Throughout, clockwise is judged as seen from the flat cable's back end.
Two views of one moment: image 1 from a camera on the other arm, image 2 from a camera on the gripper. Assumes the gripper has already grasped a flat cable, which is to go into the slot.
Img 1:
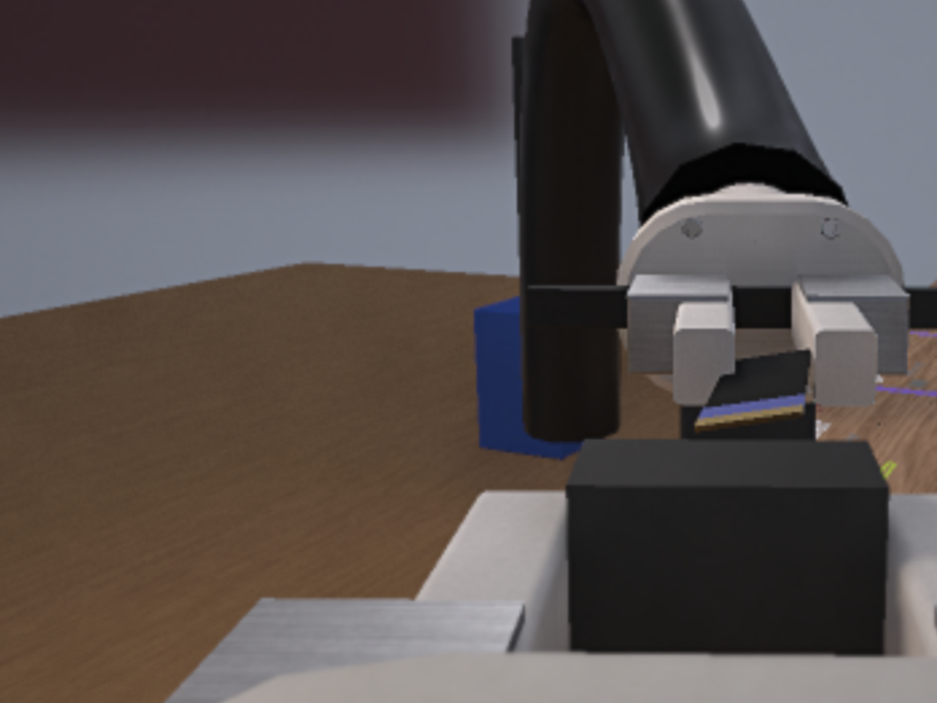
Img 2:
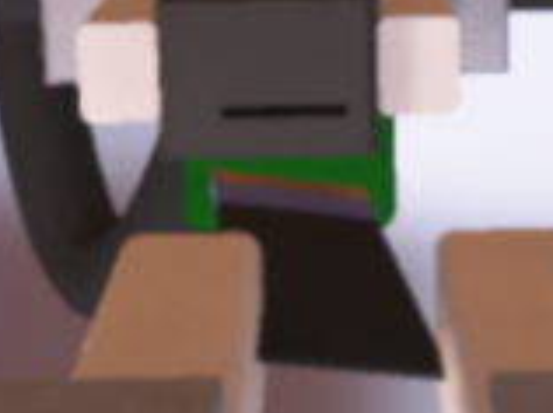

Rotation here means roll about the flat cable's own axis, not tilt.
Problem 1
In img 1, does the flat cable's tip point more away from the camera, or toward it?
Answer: toward
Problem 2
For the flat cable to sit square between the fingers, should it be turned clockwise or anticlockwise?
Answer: anticlockwise
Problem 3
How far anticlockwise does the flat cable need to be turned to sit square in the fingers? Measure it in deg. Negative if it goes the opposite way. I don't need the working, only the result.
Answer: 11
